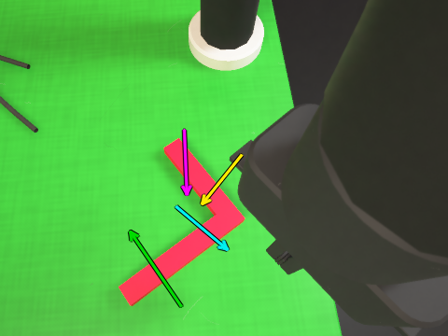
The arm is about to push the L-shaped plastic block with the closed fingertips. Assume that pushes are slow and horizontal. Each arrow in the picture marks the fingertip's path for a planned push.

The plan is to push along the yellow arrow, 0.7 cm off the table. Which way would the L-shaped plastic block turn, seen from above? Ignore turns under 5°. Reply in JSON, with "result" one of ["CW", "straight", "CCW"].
{"result": "straight"}
